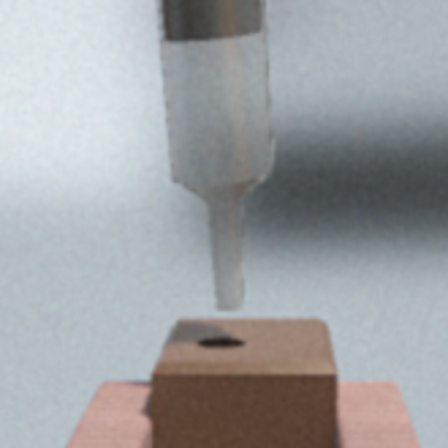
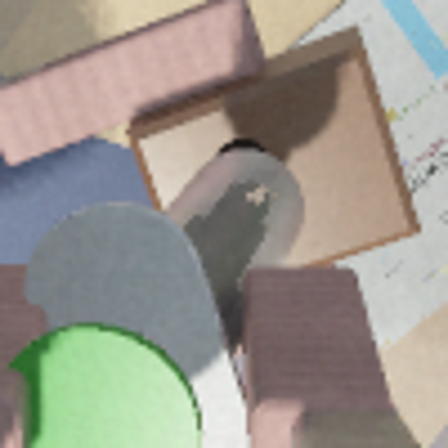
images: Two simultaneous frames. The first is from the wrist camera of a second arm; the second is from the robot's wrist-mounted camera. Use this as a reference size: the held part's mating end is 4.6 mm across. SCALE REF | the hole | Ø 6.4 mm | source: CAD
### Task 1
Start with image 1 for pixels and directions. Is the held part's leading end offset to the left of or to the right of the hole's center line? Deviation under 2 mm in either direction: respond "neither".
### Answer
neither
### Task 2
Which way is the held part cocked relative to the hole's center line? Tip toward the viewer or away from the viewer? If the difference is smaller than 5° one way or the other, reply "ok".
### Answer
Away
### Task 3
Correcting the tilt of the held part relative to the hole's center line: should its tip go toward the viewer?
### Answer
Yes
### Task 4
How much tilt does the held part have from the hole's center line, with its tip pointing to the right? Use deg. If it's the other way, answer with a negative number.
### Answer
+4
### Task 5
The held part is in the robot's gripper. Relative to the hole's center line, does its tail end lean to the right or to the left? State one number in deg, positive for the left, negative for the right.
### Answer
+4
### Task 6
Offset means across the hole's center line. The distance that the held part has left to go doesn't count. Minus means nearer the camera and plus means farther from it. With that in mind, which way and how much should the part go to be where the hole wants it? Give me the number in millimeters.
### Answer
-2.7 mm
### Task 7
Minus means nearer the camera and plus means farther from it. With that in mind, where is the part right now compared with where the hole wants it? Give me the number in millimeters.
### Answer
+2.7 mm
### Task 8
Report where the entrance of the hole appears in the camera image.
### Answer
(220, 343)
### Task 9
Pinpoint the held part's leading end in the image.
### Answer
(230, 307)
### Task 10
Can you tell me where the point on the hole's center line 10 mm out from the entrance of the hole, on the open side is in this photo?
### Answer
(220, 263)
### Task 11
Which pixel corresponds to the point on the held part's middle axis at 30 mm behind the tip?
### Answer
(214, 52)
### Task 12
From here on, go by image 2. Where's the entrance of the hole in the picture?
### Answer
(241, 166)
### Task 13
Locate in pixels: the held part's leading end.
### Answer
(268, 175)
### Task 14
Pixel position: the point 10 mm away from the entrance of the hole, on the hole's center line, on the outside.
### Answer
(240, 186)
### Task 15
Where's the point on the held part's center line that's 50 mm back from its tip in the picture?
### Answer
(181, 301)
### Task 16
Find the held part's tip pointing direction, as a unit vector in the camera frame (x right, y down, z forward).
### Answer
[0.29, -0.41, 0.87]
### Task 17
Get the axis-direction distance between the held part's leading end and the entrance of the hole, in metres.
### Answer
0.0041 m
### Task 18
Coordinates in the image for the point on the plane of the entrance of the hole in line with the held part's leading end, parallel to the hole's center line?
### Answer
(268, 167)
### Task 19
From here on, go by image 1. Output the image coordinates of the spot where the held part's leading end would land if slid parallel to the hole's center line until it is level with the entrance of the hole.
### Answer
(230, 338)
